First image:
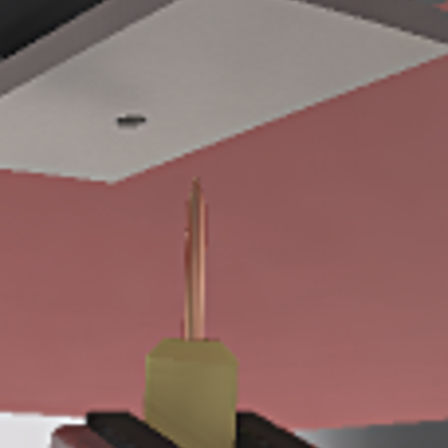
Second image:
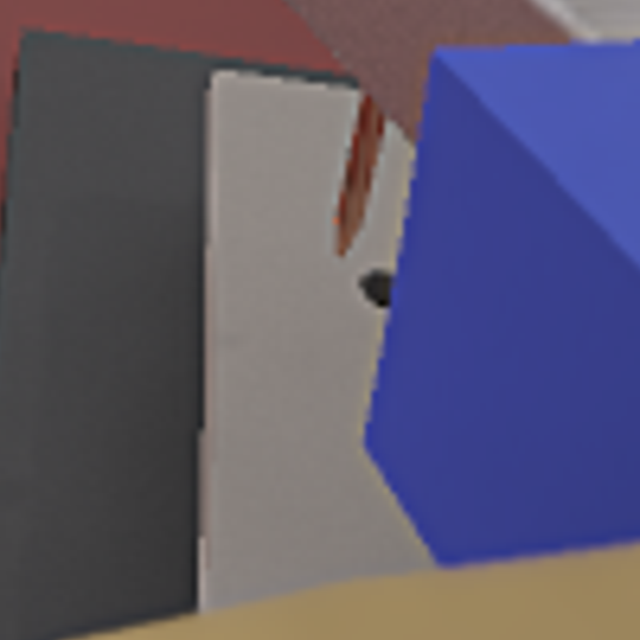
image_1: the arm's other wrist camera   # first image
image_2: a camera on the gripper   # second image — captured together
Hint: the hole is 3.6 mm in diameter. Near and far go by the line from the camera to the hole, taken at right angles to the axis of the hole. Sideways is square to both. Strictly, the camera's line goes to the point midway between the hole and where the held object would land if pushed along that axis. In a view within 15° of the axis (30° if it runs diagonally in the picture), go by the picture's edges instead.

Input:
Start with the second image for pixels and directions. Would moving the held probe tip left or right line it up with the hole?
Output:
right

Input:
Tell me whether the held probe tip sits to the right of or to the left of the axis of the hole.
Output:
left

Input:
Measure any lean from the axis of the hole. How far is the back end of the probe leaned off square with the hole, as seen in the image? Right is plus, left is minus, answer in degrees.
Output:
-7°

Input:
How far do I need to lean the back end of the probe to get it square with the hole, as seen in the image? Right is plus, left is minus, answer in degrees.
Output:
7°
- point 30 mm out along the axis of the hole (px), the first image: (150, 402)
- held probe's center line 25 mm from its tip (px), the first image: (189, 411)

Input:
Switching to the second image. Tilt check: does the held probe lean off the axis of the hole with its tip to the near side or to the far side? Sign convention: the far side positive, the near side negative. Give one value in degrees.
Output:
-11

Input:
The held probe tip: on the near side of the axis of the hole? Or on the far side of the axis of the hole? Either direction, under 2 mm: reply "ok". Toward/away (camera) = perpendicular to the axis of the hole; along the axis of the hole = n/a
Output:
near side

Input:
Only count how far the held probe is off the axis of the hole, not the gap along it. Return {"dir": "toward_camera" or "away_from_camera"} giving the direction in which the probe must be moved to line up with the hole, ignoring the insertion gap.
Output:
{"dir": "away_from_camera"}
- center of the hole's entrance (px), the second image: (385, 287)
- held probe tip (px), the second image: (339, 258)
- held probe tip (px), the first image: (196, 175)
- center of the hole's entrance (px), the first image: (131, 121)
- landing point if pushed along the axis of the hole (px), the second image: (318, 312)
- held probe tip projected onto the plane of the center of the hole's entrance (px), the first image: (190, 120)

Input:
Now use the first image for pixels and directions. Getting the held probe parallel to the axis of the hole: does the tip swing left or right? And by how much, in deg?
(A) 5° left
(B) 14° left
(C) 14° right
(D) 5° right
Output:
A
